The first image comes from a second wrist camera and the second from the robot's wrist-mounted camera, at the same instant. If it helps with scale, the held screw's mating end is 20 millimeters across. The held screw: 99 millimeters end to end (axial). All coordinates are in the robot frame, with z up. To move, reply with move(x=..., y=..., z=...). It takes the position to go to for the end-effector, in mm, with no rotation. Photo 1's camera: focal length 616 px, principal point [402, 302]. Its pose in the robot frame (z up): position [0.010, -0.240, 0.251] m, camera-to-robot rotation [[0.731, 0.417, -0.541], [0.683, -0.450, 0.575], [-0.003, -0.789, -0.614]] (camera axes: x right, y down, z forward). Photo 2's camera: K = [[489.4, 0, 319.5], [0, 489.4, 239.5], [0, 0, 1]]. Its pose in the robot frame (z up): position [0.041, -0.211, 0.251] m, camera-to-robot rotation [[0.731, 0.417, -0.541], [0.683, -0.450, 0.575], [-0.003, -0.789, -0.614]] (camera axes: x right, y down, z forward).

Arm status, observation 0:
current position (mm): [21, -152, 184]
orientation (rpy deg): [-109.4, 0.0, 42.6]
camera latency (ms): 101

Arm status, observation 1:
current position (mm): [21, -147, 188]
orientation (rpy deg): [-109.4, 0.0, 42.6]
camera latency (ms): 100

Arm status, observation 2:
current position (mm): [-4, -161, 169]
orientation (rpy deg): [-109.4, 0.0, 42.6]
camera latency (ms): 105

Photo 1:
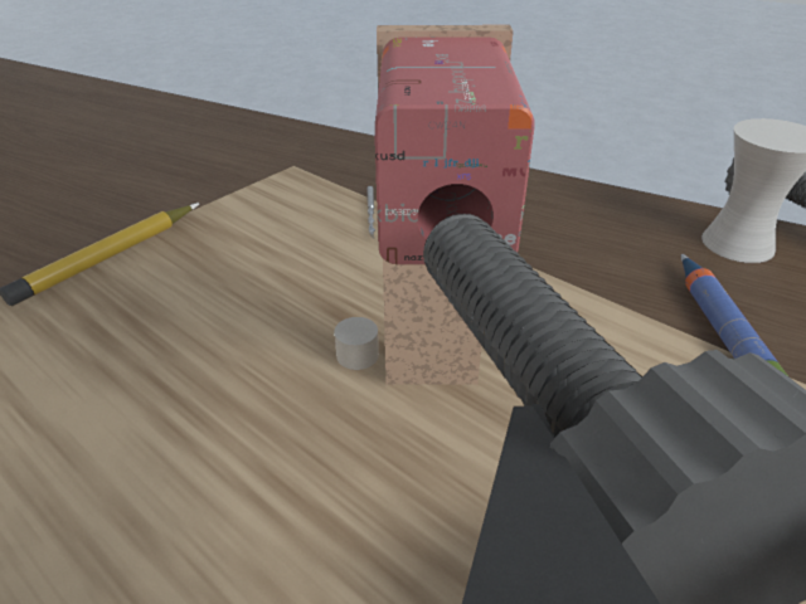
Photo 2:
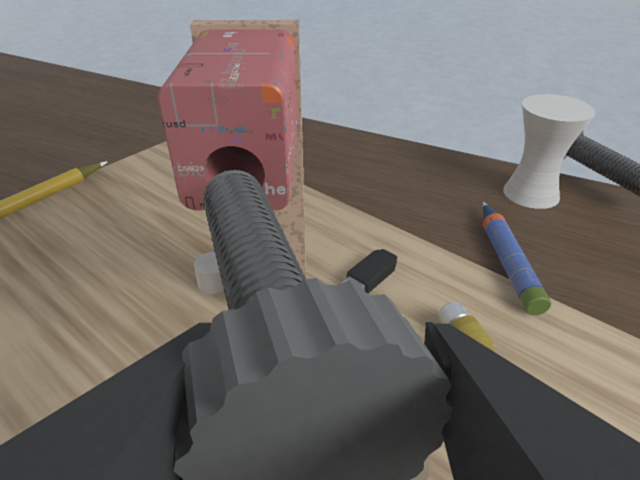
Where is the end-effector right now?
[-4, -161, 169]
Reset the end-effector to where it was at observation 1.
move(x=21, y=-147, z=188)
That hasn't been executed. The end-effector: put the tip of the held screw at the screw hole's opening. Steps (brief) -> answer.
Now at [-4, -161, 169]
Move by [-6, 6, 4]
x: -4 - 6 = -10
y: -161 + 6 = -155
z: 169 + 4 = 173
Answer: move(x=-10, y=-155, z=173)
